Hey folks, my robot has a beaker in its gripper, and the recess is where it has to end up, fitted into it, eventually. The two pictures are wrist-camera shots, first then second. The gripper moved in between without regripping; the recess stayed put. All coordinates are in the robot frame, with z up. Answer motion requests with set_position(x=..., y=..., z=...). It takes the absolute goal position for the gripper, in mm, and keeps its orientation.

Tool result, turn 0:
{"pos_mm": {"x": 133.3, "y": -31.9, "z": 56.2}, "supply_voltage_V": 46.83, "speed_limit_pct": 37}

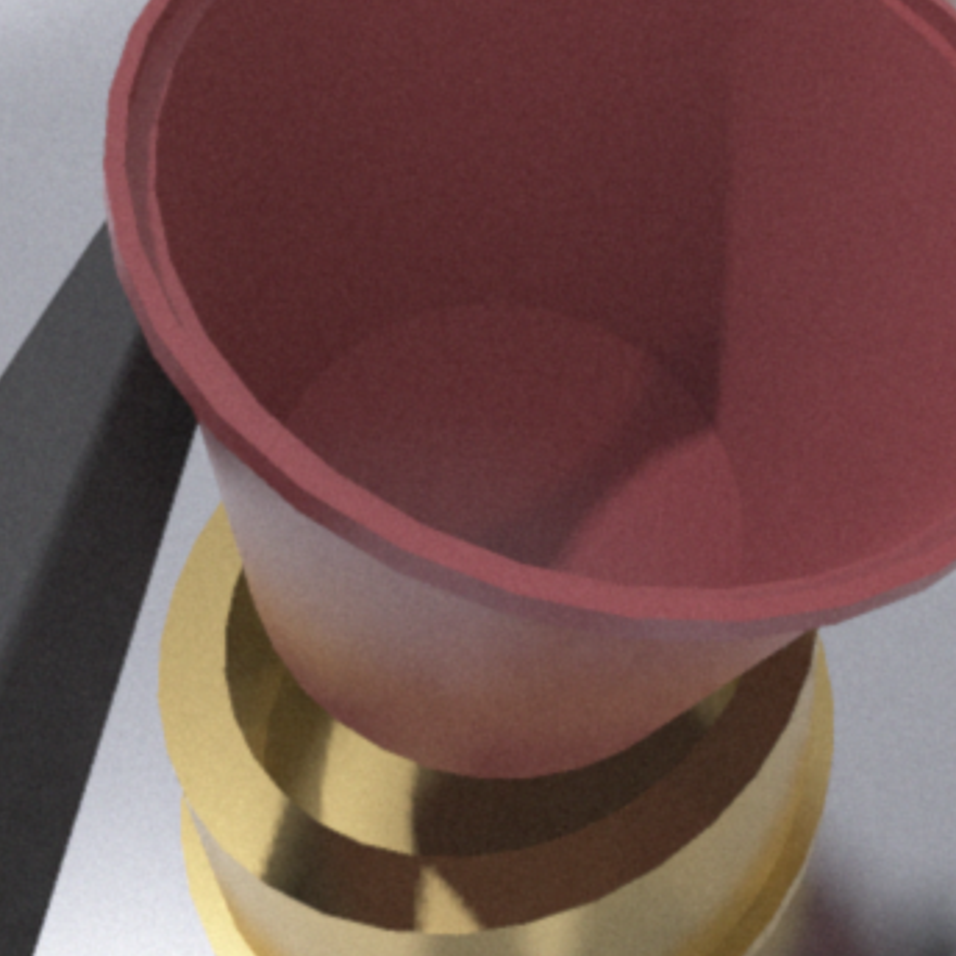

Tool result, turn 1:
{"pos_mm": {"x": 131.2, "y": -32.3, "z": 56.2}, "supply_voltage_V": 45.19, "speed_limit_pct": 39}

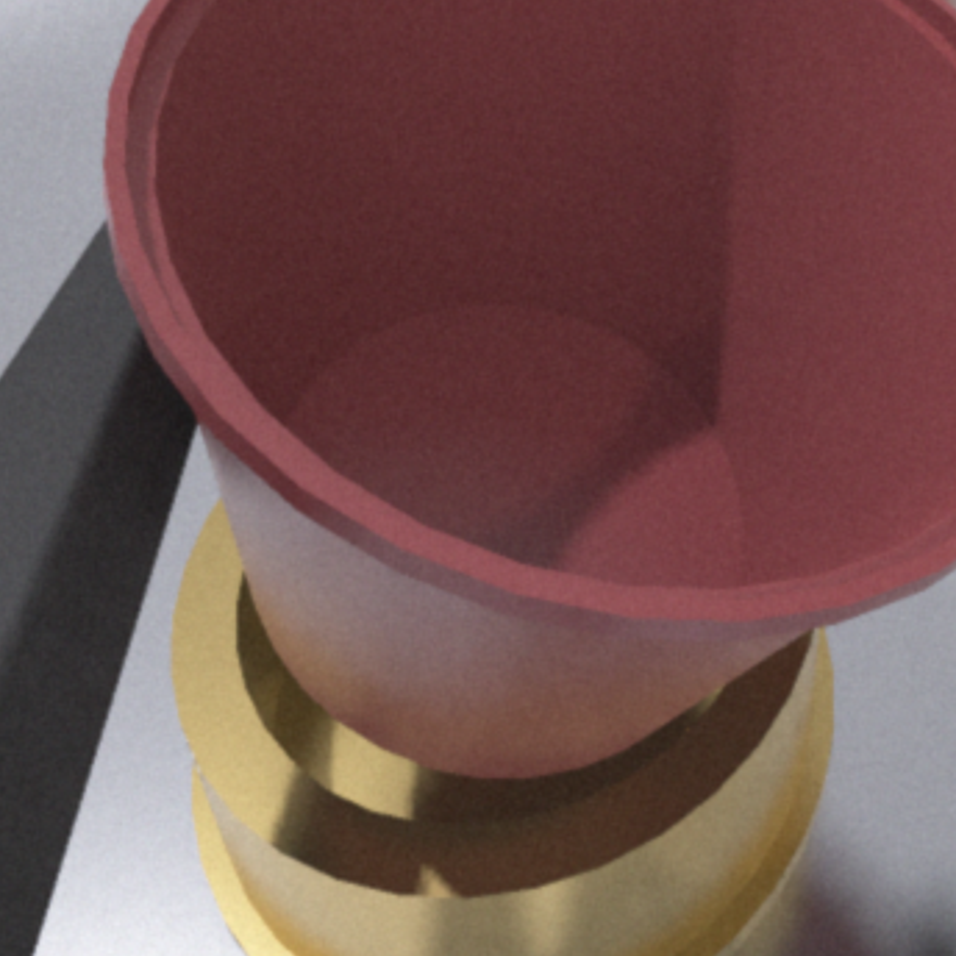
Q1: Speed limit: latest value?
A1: 39%
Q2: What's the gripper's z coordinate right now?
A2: 56.2
